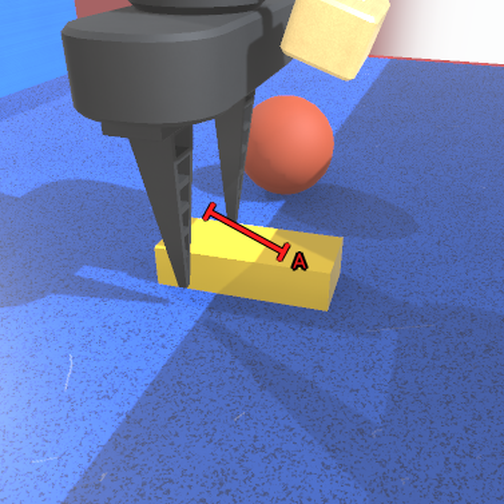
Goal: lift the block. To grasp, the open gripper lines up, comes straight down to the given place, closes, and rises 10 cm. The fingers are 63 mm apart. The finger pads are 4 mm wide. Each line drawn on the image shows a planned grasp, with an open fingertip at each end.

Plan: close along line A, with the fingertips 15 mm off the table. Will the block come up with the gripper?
No
